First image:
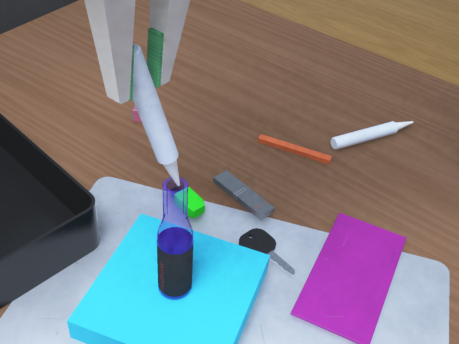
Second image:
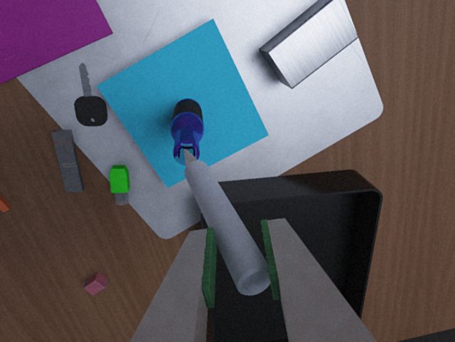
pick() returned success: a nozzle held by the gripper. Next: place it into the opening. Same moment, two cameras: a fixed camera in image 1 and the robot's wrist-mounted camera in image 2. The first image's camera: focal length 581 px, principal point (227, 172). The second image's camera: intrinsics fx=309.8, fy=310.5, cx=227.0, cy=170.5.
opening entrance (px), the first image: (175, 185)
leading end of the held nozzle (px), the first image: (178, 185)
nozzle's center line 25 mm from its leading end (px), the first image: (167, 156)
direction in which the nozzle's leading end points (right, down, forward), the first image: [0.19, 0.67, 0.72]
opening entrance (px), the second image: (186, 153)
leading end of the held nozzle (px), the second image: (185, 150)
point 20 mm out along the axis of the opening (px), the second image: (185, 166)
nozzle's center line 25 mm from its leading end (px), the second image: (196, 171)
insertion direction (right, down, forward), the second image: [-0.11, -0.41, 0.91]
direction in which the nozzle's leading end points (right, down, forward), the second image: [-0.34, -0.48, 0.81]
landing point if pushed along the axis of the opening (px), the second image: (185, 149)
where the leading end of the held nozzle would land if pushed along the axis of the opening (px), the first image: (178, 186)
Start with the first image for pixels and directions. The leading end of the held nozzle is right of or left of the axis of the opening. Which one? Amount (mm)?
2 mm right
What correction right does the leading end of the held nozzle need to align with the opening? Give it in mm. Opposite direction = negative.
-2
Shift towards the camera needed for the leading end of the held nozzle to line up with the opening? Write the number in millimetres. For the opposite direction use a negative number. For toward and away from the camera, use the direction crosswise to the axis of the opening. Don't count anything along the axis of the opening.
-2
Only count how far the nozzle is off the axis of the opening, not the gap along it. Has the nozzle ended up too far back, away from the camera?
No
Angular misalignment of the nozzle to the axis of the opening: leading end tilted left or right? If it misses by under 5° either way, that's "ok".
right
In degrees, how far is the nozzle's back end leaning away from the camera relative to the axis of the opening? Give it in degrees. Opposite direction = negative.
-4
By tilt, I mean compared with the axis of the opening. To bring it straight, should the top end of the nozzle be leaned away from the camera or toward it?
Lean it 4 degrees away from the camera.
